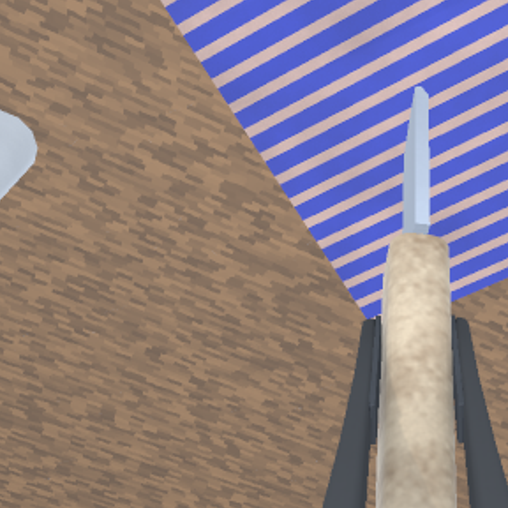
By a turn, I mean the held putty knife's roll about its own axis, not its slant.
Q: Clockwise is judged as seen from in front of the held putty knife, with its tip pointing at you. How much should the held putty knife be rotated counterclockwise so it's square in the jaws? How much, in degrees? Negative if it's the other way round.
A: -9
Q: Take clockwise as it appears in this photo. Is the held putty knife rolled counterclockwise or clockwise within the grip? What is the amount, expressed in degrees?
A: clockwise, 9°
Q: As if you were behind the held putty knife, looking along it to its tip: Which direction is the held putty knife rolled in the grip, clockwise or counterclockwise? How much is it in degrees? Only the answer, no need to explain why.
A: clockwise, 9°
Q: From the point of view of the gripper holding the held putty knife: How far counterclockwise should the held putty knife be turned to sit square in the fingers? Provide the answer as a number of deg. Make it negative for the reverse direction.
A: 9
